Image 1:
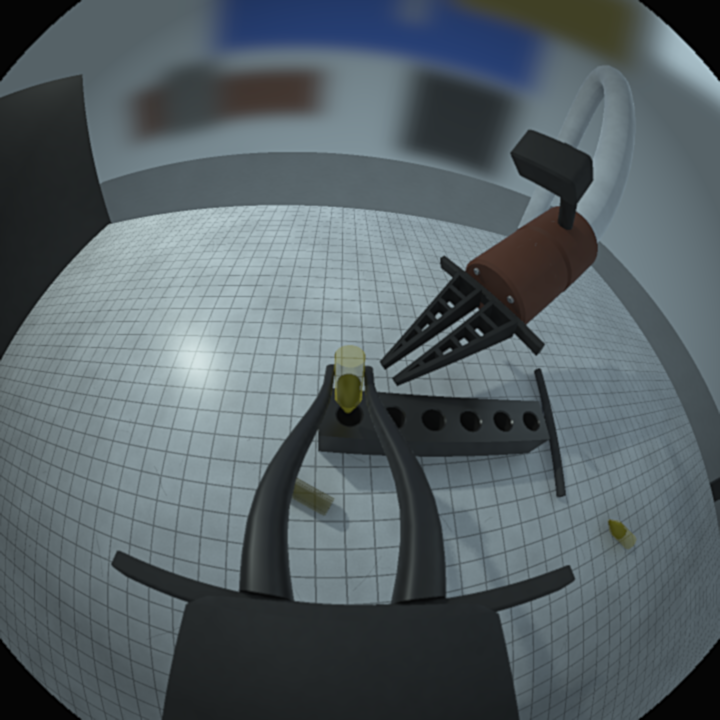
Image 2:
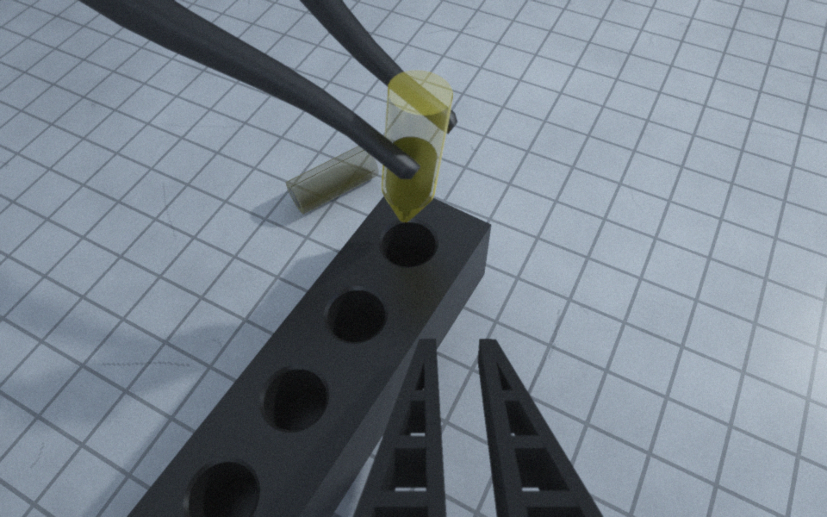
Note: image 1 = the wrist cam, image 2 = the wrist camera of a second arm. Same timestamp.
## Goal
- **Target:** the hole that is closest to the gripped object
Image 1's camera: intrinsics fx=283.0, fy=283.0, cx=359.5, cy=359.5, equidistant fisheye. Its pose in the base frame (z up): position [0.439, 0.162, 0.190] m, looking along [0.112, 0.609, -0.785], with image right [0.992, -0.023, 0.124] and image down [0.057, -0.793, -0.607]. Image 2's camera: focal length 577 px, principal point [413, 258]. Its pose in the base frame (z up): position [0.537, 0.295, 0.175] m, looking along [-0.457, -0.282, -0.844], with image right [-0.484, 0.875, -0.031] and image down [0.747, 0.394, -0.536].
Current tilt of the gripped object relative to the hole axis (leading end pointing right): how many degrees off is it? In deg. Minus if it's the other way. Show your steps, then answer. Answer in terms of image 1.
Leading end at [347, 410]
30 mm back along its center line: [349, 378]
If it were straight, that would be at [353, 383]
The difference has a component of 4.9 px left
At about 1.94 px/mm, that's 4.9 / 1.94 = 2.5 mm
Its upper end leans asin(2.5 / 30) = 5° that way, so its leading end points right
=> 5
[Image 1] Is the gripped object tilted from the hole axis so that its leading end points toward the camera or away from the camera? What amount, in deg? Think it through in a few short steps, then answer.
Leading end at [347, 410]
30 mm back along its center line: [349, 378]
If it were straight, that would be at [353, 383]
The difference has a component of 4.2 px away from the camera
At about 1.61 px/mm, that's 4.2 / 1.61 = 2.6 mm
Its upper end leans asin(2.6 / 30) = 5° that way, so its leading end points toward the camera
=> toward, 5 deg
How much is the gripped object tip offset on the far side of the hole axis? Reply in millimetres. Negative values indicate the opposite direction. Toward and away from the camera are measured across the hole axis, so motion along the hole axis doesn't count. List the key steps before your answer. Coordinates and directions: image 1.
Image 1: leading end at [347, 410], hole at [349, 414]
Image 2: leading end at [404, 217], hole at [408, 242]
Let g be the gap along the axis, d the offset away from image 1's camera, and s the offset to the right in image 1
s ≈ -1.5 mm
In image 1 it looks 2.3 mm out along the axis: 0.46 g + 0.89 d + 0.01 s = 2.3
In image 2 it looks 7.4 mm out along the axis: 0.56 g - 0.56 d - 0.61 s = 7.4
Solving: g = 9.3 mm, d = -2.2 mm
=> -2.2
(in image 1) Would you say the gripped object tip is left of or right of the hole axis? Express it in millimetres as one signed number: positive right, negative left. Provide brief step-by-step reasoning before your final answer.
Leading end at [347, 410], hole at [349, 414]
Gap along the axis ≈ 9.3 mm
Pushed straight in, it lands at [346, 416]
Its miss has a component of 2.3 px left
Scale that way ≈ 1.59 px/mm
Offset = 2.3 / 1.59 = 1.4 mm
=> -1.4
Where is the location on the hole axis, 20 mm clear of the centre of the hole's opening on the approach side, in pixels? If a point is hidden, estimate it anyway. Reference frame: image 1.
[352, 398]
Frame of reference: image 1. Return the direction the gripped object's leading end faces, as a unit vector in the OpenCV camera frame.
[-0.05, 0.69, 0.73]
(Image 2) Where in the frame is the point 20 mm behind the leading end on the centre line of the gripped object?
[410, 171]
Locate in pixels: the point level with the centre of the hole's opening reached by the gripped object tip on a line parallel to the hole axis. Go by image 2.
[406, 235]
